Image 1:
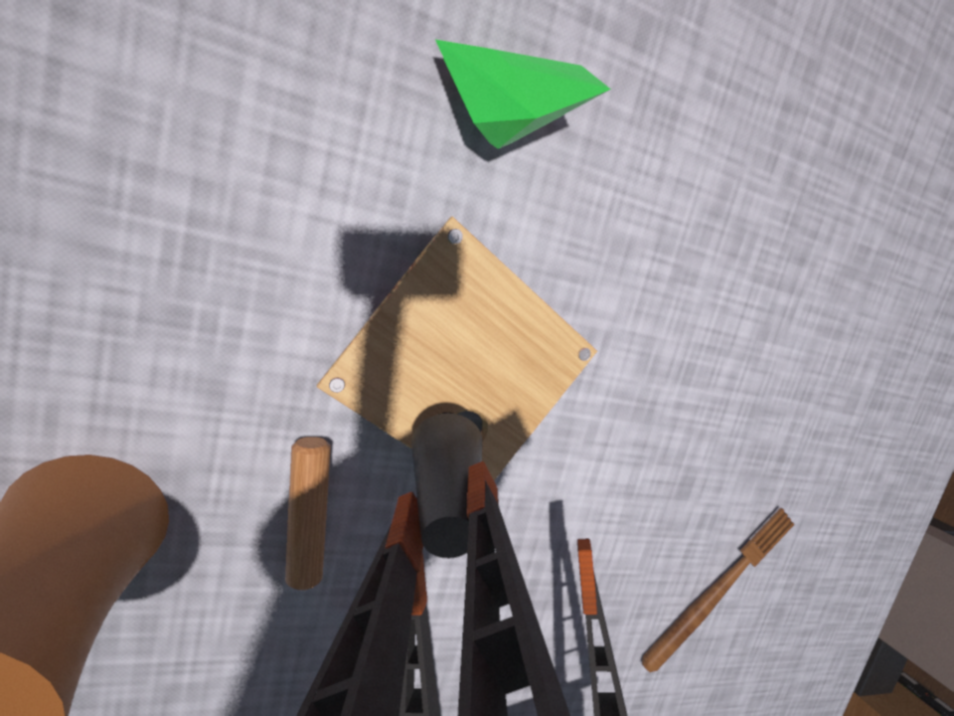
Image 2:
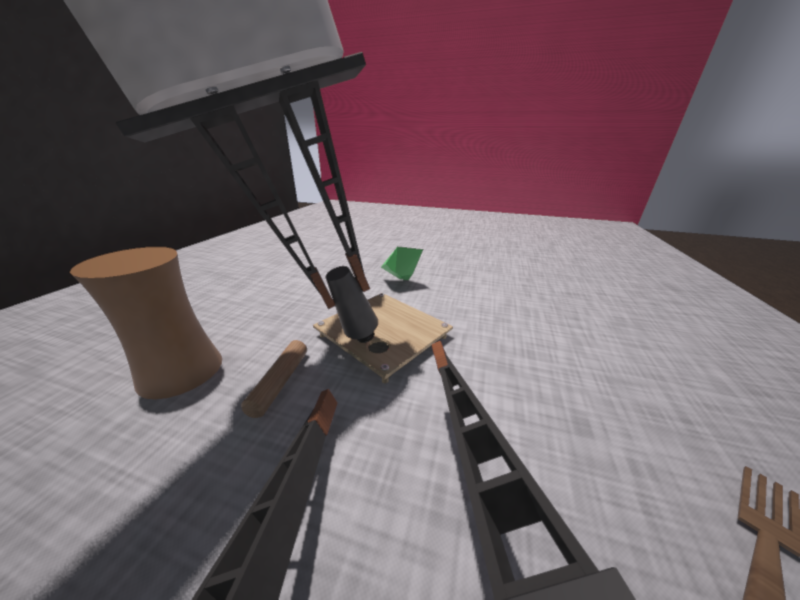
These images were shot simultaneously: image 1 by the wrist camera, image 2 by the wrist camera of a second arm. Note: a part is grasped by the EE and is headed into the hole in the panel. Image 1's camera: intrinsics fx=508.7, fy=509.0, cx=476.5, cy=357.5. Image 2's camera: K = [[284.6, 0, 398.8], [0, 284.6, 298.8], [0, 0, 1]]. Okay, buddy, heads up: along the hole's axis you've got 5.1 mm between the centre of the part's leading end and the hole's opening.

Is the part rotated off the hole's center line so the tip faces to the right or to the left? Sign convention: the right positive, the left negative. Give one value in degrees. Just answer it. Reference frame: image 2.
15
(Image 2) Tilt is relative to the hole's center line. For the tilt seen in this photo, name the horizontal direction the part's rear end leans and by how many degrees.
Left, 15°
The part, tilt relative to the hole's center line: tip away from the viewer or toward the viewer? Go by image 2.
Away
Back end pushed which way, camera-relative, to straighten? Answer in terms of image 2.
Away from the camera.
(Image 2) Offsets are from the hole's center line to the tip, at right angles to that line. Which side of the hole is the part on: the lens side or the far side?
the far side
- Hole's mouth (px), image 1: (466, 430)
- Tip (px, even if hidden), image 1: (446, 427)
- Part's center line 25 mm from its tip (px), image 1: (447, 462)
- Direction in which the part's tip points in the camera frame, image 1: [-0.07, -0.42, 0.90]
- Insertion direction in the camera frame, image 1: [-0.31, -0.25, 0.92]
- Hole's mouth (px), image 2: (378, 345)
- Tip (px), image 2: (366, 336)
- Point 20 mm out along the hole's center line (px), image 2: (377, 324)
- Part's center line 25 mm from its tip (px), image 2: (356, 314)
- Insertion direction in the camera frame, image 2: [-0.01, 0.87, 0.49]
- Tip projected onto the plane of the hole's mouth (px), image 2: (366, 341)
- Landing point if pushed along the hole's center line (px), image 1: (443, 422)
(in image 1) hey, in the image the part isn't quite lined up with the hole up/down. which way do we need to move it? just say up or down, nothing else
down
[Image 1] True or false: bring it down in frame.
True
